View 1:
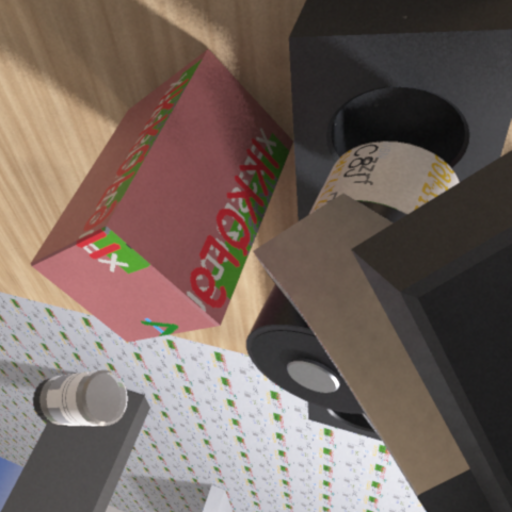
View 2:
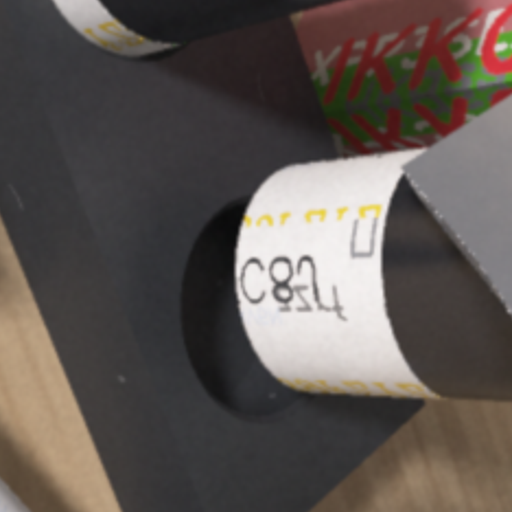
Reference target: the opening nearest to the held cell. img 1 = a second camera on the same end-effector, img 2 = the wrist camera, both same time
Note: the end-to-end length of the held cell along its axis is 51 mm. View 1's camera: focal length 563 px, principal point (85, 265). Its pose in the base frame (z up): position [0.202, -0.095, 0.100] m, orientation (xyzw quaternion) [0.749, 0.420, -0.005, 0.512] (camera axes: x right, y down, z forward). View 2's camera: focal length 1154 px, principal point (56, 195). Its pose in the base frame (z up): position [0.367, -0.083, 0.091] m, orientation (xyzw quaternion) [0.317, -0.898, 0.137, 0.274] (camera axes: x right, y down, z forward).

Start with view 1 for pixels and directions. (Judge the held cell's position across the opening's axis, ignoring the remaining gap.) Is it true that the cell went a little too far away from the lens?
Yes
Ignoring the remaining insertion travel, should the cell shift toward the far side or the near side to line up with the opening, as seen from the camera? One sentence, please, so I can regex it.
It should shift toward the near side.
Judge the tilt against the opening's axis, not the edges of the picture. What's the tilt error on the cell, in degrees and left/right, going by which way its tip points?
6° right
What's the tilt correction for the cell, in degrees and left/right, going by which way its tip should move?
6° left
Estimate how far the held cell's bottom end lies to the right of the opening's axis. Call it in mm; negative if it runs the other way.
+2
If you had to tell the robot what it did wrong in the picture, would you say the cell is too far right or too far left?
I'd say it's too far right.
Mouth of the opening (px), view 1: (393, 139)
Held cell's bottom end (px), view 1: (391, 188)
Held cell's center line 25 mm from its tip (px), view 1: (356, 271)
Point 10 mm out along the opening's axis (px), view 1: (385, 170)
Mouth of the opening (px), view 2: (265, 307)
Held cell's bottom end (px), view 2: (307, 277)
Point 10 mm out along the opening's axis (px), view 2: (327, 308)
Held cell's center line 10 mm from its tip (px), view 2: (382, 274)
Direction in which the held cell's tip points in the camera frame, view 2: [-0.65, 0.08, 0.75]
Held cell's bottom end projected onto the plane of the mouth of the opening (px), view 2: (244, 278)
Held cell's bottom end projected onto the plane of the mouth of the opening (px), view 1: (399, 157)
